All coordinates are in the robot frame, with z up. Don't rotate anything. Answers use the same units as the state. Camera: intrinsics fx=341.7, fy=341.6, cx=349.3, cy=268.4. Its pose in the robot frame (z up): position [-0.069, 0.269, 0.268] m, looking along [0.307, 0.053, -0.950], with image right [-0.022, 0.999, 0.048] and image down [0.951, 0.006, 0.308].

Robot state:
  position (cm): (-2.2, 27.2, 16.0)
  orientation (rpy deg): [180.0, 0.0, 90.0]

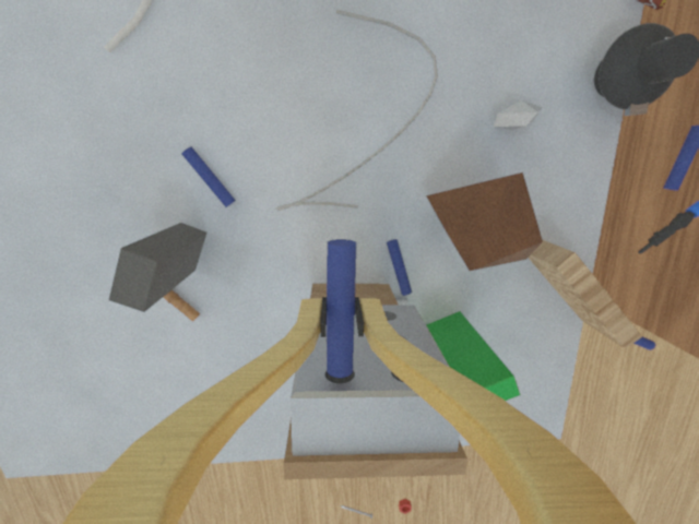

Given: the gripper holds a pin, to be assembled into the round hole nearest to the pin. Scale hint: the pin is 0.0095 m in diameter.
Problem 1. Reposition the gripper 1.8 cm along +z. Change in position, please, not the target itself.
(0.0, 0.0, 1.8)

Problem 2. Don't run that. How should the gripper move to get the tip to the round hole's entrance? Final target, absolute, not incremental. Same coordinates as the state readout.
(-2.0, 27.2, 16.0)
